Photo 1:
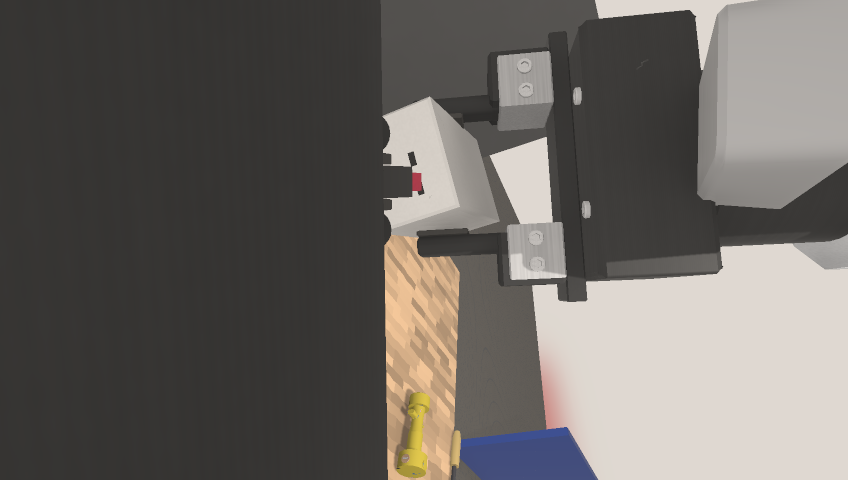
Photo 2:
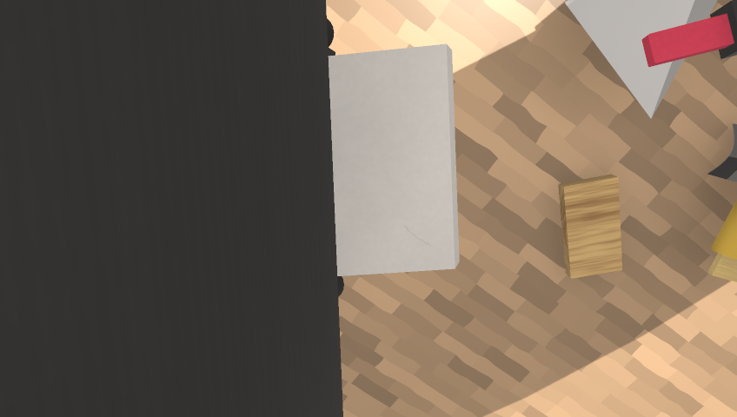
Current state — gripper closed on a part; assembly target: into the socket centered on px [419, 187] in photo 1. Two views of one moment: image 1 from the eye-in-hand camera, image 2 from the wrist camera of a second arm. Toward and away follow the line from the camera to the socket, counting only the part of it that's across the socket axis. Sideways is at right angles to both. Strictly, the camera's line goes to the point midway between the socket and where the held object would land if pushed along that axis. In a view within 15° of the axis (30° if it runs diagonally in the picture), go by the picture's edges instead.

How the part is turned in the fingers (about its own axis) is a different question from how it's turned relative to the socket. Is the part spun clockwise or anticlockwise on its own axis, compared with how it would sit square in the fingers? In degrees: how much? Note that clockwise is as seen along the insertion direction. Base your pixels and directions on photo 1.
0°

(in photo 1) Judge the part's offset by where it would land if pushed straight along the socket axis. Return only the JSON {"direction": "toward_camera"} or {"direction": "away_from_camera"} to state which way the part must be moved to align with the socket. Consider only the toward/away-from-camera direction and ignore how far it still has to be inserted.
{"direction": "away_from_camera"}

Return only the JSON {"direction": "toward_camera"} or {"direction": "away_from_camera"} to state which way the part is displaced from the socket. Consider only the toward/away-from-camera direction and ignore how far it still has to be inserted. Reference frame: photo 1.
{"direction": "toward_camera"}

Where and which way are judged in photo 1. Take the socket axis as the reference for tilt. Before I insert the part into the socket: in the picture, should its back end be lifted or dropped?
Lifted

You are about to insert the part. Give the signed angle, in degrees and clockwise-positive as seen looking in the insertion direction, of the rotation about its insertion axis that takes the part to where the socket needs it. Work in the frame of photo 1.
-18°

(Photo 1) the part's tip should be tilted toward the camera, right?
yes

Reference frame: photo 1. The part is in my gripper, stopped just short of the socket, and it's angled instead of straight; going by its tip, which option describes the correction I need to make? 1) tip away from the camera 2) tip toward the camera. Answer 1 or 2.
2
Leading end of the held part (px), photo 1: [418, 181]
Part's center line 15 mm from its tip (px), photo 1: [394, 181]
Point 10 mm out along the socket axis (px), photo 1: [406, 182]
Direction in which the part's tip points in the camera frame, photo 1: [0.30, -0.11, 0.95]
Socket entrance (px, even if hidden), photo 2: [446, 103]
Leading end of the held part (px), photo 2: [648, 51]
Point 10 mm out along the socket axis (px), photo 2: [509, 98]
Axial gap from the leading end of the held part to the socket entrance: 26 mm
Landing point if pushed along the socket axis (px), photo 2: [452, 70]
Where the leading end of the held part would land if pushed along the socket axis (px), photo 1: [452, 195]

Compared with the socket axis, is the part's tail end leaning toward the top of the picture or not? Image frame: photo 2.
Yes
